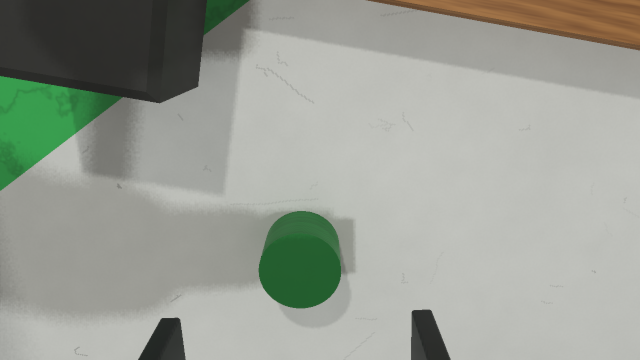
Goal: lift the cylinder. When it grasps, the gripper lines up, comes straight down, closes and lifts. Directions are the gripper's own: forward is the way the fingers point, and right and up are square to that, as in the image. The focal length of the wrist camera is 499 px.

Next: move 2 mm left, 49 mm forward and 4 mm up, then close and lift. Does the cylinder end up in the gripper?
Yes.

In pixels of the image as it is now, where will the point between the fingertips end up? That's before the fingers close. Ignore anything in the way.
(298, 259)

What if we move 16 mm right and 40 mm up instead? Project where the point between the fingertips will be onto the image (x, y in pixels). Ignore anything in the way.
(353, 209)

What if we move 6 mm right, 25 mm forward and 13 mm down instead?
(321, 337)

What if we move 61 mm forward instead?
(305, 254)
